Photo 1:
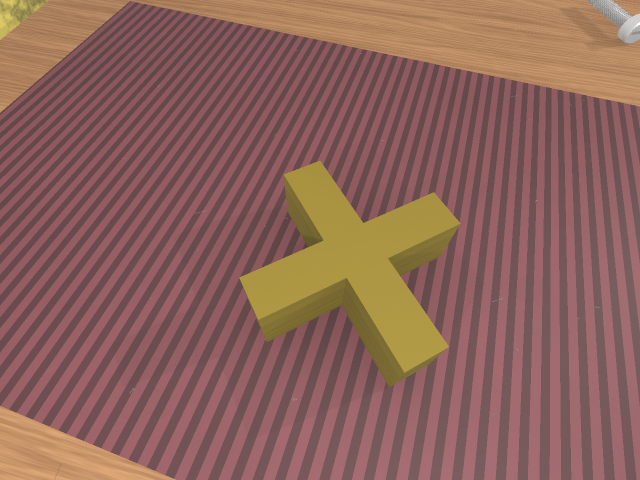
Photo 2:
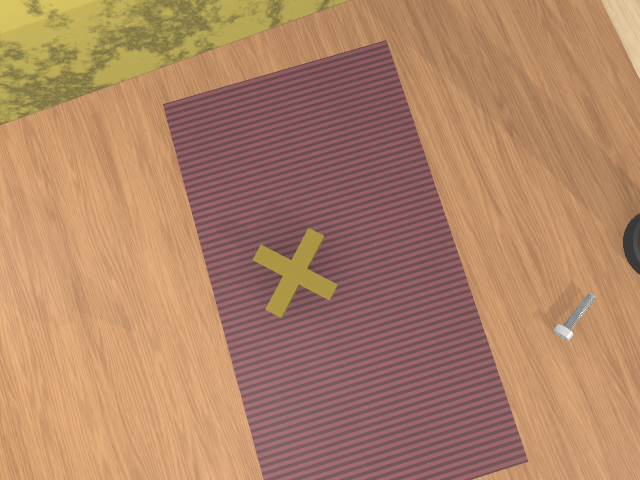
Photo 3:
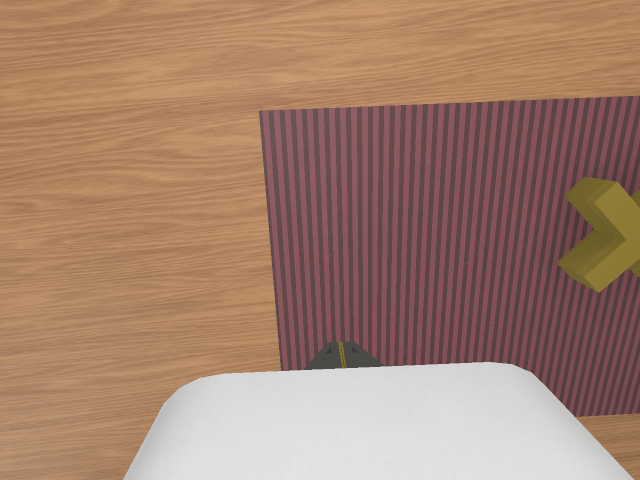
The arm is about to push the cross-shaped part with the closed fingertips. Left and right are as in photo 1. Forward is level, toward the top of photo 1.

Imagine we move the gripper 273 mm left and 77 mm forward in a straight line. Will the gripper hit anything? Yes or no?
No
